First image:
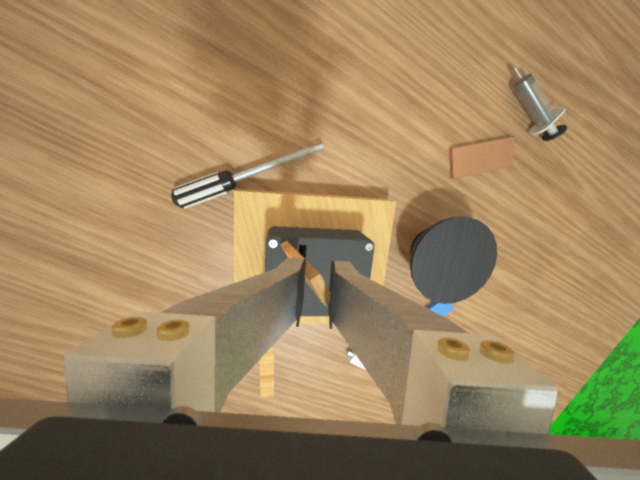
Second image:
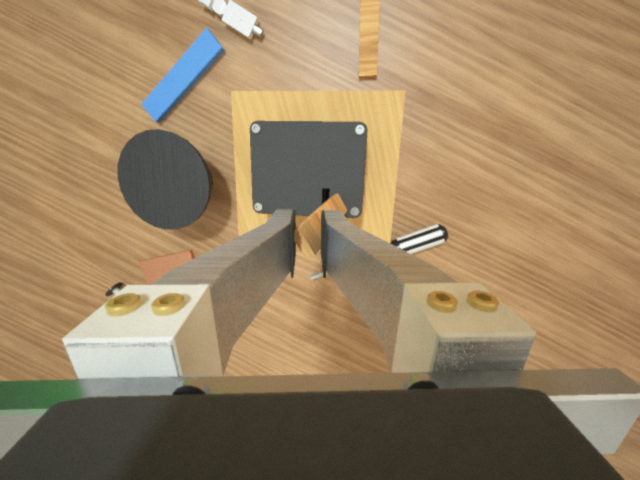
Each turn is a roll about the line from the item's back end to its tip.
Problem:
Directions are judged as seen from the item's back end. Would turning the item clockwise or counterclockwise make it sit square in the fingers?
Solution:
Clockwise
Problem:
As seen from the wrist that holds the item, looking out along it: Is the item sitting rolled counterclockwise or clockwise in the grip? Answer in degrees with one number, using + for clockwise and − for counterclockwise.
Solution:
-32
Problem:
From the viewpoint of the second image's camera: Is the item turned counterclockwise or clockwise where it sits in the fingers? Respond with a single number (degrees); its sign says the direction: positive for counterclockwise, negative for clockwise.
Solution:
+32
